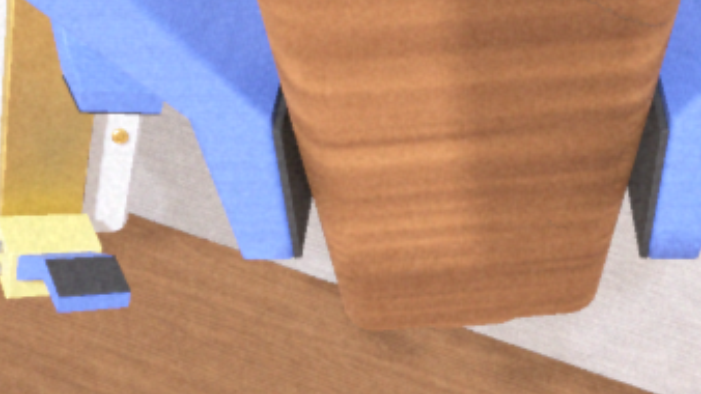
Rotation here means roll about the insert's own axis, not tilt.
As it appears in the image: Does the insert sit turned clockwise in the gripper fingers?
no
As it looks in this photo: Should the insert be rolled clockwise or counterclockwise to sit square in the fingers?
clockwise
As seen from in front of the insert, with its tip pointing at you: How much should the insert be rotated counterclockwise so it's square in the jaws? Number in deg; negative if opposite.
5.7
